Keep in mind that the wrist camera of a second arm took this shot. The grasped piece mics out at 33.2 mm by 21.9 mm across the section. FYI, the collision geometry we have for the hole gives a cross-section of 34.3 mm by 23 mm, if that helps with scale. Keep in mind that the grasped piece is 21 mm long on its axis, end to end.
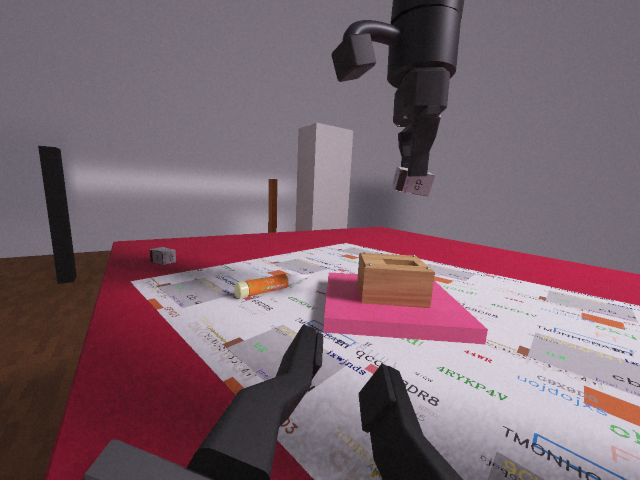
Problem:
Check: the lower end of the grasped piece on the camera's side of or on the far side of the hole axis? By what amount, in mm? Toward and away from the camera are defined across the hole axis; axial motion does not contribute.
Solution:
Hard to tell from this view: probably between 16.0 mm to the camera's side and 3.0 mm to the far side. I'd look again from closer, or from another side.
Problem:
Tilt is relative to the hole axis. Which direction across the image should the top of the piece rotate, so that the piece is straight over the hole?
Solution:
Left
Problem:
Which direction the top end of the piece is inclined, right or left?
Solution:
It is inclined to the right.
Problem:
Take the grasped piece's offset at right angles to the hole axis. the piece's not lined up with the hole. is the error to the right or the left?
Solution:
to the right
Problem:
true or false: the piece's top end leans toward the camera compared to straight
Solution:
true
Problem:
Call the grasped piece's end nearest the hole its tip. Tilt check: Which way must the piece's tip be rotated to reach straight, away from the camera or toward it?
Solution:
The tip must be rotated 10.3° toward the camera.
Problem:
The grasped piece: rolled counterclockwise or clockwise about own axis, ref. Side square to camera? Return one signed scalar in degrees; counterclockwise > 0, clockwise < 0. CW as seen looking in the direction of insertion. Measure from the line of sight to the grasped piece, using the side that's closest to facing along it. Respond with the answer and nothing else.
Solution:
15.1
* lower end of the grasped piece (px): x=409, y=191
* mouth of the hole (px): x=400, y=262
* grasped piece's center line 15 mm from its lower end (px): x=413, y=176
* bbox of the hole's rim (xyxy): [382, 258, 419, 266]
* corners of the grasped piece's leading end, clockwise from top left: x=392, y=186, x=421, y=191, x=427, y=196, x=395, y=190
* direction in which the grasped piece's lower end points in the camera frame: [-0.16, 0.91, 0.40]
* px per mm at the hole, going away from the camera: 0.2
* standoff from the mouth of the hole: 75.6 mm
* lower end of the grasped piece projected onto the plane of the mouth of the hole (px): x=401, y=262
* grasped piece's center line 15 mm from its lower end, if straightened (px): x=410, y=176
